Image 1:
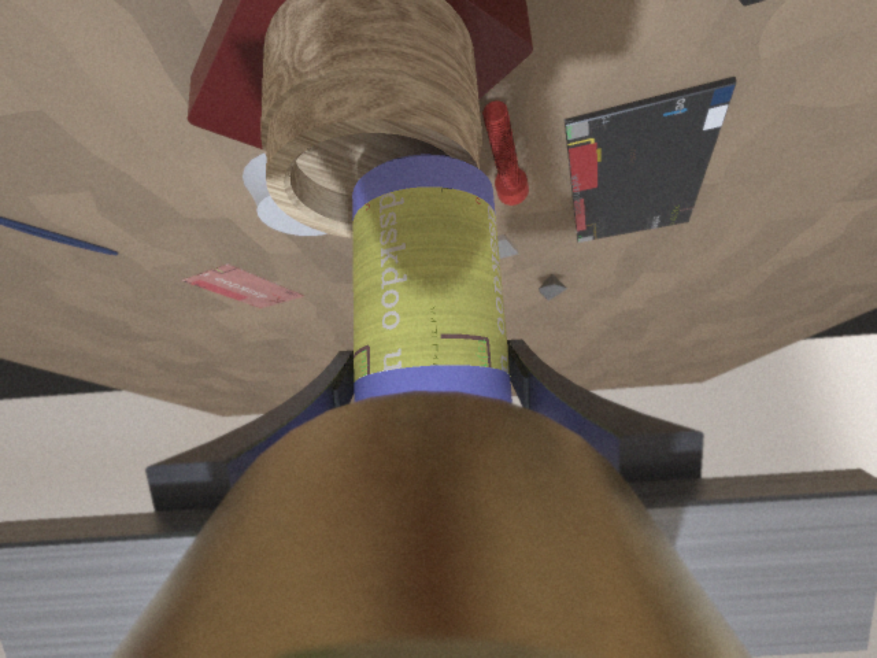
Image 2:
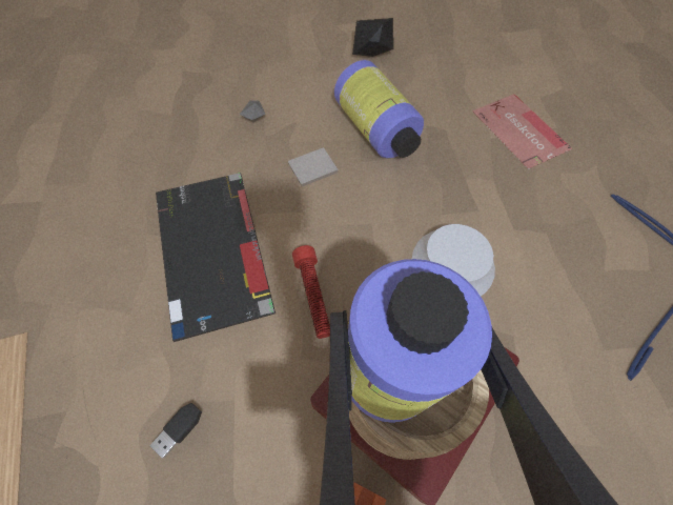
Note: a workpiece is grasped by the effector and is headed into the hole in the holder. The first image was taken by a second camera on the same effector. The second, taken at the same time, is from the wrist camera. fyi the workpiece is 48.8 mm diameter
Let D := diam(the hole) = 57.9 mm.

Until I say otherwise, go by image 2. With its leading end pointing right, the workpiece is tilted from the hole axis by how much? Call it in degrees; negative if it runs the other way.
-1
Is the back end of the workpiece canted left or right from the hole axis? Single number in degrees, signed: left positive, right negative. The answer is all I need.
-1
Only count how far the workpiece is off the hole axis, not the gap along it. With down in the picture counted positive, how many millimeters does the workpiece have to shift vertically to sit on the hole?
1.2 mm
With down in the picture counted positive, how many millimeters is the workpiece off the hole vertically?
-1.2 mm
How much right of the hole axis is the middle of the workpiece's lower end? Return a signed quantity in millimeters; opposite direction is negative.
-16.3
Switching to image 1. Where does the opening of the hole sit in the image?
[375, 191]
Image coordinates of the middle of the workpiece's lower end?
[422, 193]
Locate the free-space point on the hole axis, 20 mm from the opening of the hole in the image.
[377, 243]
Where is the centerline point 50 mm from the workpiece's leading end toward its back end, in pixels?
[429, 330]
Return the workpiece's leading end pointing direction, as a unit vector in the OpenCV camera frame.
[-0.05, -0.96, 0.27]
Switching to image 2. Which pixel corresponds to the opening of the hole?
[419, 376]
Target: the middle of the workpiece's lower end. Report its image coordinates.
[388, 373]
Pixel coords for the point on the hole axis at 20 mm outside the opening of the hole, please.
[427, 367]
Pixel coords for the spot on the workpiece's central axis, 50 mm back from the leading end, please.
[404, 346]
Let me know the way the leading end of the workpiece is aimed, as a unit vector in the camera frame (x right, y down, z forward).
[-0.01, 0.47, 0.88]
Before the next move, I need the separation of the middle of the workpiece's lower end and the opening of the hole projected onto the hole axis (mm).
1.3 mm
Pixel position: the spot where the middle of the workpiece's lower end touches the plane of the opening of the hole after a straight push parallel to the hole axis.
[388, 373]
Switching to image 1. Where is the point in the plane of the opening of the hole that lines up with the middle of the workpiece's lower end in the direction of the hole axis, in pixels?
[422, 190]
